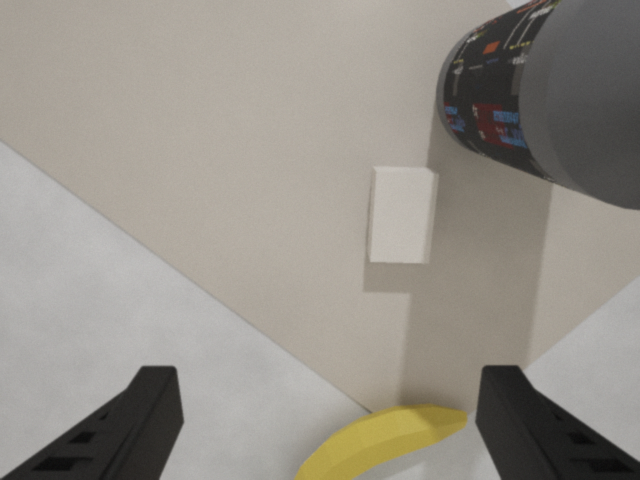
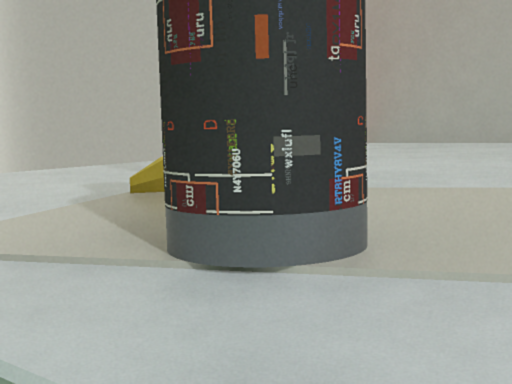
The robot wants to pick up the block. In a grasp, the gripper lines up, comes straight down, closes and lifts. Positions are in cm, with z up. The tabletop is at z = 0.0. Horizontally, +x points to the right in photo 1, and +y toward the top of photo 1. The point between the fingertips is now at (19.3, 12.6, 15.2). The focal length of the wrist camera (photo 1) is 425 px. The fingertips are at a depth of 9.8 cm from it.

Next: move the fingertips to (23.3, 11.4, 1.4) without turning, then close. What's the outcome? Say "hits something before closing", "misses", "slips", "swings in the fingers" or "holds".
holds

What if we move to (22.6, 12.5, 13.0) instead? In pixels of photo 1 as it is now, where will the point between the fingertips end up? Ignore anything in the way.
(444, 345)
